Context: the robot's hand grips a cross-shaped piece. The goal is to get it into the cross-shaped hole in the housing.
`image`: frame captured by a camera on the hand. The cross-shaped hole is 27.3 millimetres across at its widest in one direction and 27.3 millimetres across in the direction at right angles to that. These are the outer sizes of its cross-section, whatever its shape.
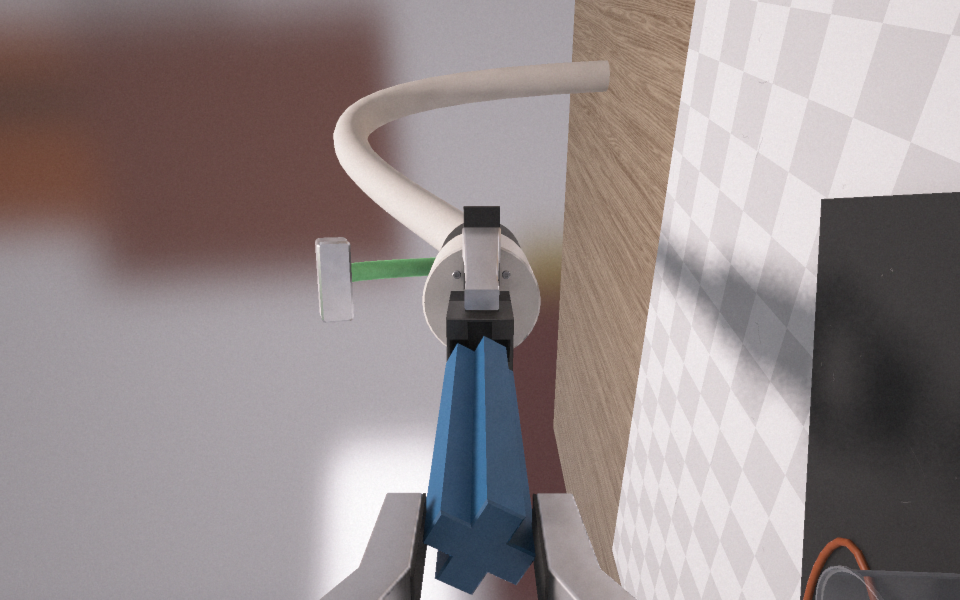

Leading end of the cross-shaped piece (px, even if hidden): (479, 366)
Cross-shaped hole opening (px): (479, 350)
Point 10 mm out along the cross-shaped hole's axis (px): (479, 359)
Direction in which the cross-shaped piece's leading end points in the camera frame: [0.01, -0.31, 0.95]
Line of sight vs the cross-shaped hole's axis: 22.1 deg
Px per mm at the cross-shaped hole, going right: 2.2
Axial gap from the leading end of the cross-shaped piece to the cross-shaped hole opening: 12.8 mm
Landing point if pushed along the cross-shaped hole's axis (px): (479, 355)
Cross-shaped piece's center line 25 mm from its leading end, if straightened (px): (479, 392)

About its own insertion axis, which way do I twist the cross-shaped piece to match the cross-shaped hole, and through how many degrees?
Counterclockwise, through 28.7 degrees.

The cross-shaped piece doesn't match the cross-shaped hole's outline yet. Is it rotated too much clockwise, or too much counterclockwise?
It's rotated too much clockwise.

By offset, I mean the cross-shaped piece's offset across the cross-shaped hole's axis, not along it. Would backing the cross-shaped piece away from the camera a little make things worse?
Yes

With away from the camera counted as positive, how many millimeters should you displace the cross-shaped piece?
-2.2 mm

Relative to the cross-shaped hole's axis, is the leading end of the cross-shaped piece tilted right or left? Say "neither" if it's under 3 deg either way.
neither

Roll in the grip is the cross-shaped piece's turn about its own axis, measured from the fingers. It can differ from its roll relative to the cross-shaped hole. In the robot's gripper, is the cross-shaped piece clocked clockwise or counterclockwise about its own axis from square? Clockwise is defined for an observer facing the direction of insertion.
Clockwise

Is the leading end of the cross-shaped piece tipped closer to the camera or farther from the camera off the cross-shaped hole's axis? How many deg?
0.0 deg
